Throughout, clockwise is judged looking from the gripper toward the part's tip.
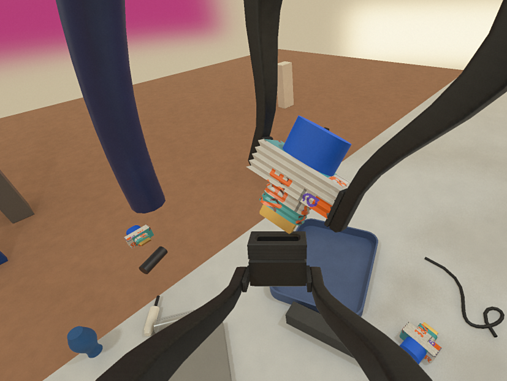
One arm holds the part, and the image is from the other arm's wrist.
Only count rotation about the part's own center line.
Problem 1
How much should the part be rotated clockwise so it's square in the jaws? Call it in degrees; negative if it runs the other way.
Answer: 15

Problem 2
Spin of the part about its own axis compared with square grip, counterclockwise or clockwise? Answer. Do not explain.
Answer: counterclockwise
